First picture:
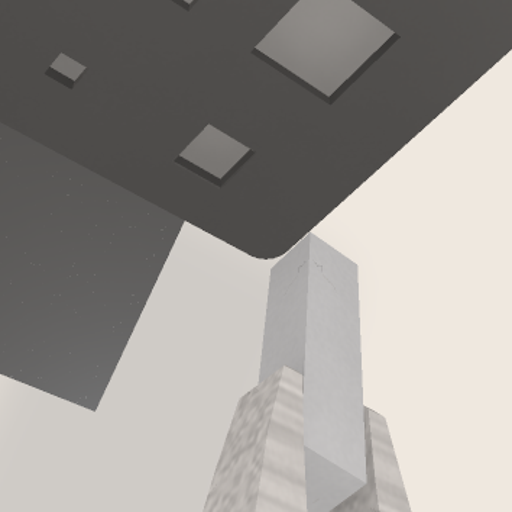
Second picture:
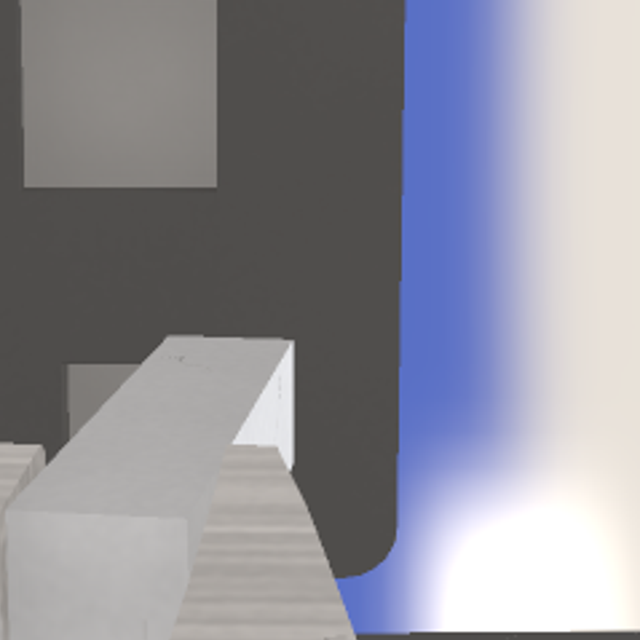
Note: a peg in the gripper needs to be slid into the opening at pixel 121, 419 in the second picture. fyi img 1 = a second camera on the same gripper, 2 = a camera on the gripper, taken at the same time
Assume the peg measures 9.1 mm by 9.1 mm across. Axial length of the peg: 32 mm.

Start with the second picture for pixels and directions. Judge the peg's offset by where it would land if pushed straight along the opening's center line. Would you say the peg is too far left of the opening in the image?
No
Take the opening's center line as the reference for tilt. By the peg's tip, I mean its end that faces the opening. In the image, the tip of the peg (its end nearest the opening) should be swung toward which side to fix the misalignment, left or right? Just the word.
left
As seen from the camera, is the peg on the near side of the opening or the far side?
near
